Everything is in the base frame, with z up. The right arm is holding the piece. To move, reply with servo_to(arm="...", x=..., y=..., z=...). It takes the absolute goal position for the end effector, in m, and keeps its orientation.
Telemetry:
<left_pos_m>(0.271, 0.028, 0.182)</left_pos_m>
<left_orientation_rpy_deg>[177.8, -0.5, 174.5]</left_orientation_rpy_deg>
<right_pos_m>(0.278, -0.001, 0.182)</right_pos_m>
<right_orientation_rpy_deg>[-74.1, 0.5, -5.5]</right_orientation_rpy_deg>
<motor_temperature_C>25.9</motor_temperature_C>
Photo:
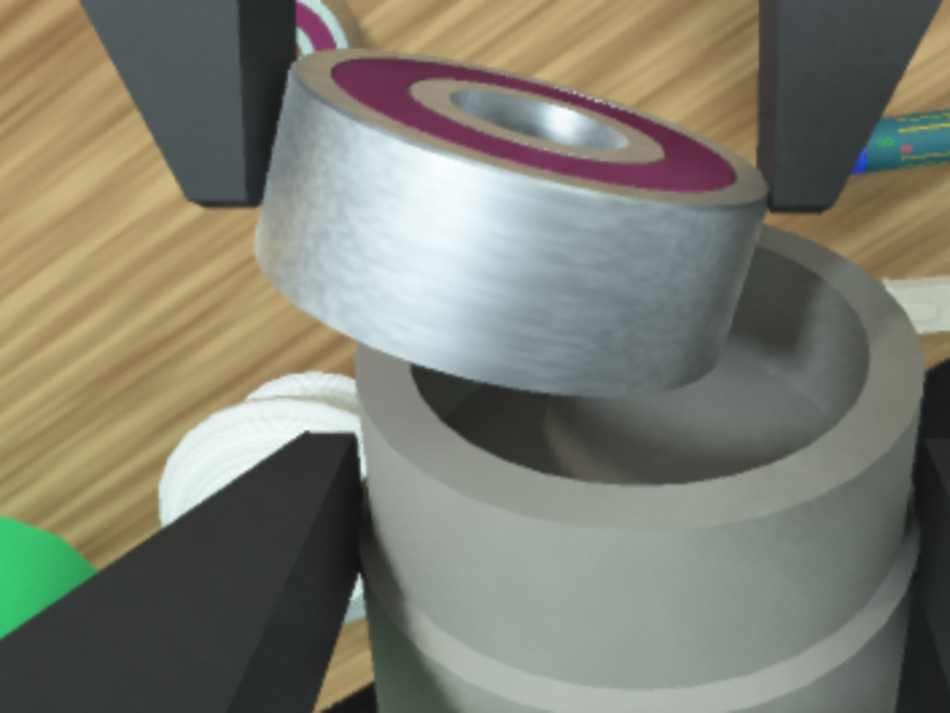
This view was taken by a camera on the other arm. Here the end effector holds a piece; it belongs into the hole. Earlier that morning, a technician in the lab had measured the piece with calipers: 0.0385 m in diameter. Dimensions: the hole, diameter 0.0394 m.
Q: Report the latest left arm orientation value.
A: [177.8, -0.5, 174.5]
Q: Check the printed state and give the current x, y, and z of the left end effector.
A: (0.271, 0.028, 0.182)
